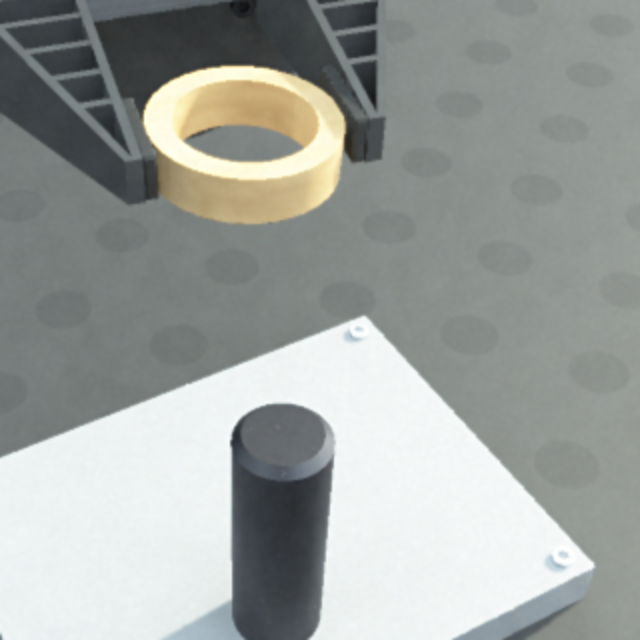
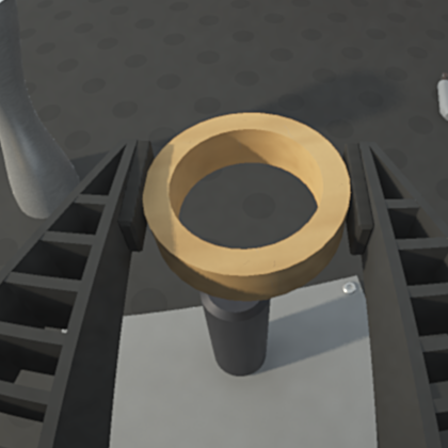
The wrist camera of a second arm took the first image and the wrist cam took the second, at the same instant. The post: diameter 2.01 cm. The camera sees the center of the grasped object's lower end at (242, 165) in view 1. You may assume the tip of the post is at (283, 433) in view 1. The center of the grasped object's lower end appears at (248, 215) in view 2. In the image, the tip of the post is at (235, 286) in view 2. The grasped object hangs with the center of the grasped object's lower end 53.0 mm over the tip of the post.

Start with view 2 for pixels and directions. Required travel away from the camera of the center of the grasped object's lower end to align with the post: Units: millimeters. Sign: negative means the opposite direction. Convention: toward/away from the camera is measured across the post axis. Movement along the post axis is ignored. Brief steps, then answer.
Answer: View 2: bottom at (248, 215), post at (235, 286)
View 1: bottom at (242, 165), post at (283, 433)
Let g be the gap along the axis, d the offset away from view 2's camera, and s the offset to the right in view 2
s ≈ 3.4 mm
In view 2 it looks 11.7 mm out along the axis: 0.45 g + 0.89 d - 0.03 s = 11.7
In view 1 it looks 43.7 mm out along the axis: 0.67 g - 0.68 d - 0.29 s = 43.7
Solving: g = 53.0 mm, d = -13.5 mm
Final answer: 13.5
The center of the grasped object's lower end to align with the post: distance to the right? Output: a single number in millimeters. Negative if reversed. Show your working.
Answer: Bottom at (248, 215), post at (235, 286)
Gap along the axis ≈ 53.0 mm
Pushed straight on, it lands at (249, 329)
Its miss has a component of 12.6 px to the right
Scale that way ≈ 3.72 px/mm
Offset = 12.6 / 3.72 = 3.4 mm
Final answer: -3.4
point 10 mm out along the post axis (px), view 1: (284, 397)
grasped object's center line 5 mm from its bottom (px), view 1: (243, 139)
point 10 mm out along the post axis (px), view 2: (234, 269)
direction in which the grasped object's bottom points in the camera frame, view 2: [0.04, 0.74, 0.67]
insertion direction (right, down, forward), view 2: [-0.01, 0.74, 0.67]
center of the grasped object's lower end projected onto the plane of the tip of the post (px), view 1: (242, 391)
